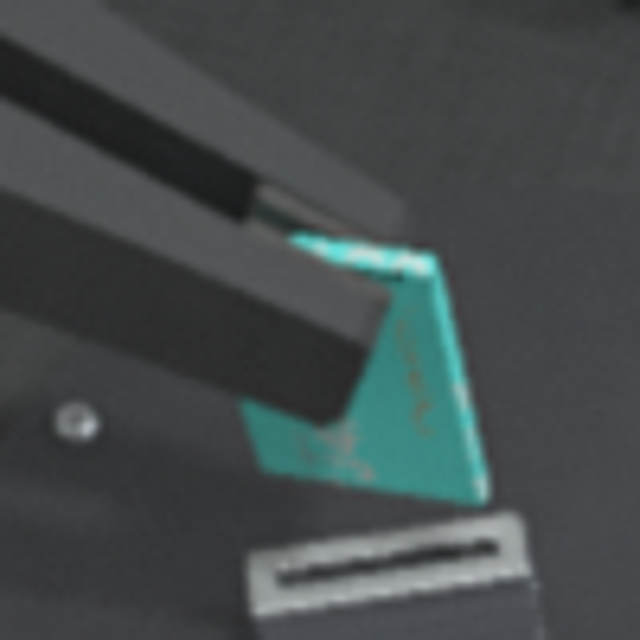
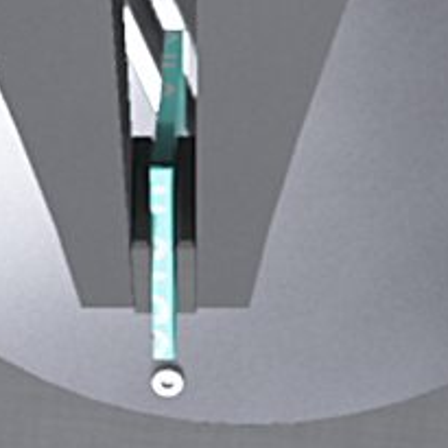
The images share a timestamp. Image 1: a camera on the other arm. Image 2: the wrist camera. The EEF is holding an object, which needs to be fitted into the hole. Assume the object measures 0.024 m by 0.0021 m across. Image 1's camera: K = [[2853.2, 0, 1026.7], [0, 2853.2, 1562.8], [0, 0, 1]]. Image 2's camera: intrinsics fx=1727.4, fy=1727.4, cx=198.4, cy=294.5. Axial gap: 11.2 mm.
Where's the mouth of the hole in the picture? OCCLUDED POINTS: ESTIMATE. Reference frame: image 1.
(386, 560)
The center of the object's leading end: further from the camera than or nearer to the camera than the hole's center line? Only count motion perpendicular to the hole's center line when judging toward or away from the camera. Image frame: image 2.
further
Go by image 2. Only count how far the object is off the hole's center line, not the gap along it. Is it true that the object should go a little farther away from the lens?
No
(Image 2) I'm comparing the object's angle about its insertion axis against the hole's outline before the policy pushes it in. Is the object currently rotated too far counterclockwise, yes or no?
No.
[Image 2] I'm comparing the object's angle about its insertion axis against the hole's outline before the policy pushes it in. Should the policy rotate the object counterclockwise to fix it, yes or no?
Yes.
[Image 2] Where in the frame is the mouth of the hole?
(169, 70)
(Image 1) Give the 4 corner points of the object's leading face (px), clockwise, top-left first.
(268, 455), (487, 490), (483, 506), (263, 471)
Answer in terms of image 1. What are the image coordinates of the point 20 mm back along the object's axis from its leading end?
(336, 340)
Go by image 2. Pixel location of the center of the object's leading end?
(176, 118)
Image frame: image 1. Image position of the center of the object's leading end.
(375, 481)
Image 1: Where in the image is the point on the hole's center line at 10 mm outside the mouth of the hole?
(367, 494)
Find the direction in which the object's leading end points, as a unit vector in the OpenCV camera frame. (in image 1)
[-0.02, 0.35, 0.94]
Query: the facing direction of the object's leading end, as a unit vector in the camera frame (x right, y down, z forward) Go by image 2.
[0.04, -0.57, 0.82]
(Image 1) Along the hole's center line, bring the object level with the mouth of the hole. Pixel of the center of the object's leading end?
(395, 555)
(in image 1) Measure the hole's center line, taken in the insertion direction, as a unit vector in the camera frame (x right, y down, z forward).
[-0.01, 0.38, 0.92]
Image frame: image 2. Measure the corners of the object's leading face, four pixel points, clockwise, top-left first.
(166, 27), (184, 27), (185, 204), (168, 203)
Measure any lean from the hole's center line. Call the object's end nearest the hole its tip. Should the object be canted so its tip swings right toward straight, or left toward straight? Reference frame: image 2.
Left
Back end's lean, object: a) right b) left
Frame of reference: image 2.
b
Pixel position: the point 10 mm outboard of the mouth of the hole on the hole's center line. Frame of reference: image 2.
(168, 107)
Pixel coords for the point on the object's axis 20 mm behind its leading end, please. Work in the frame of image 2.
(167, 207)
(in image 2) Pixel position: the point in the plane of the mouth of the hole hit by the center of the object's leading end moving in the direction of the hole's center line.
(177, 76)
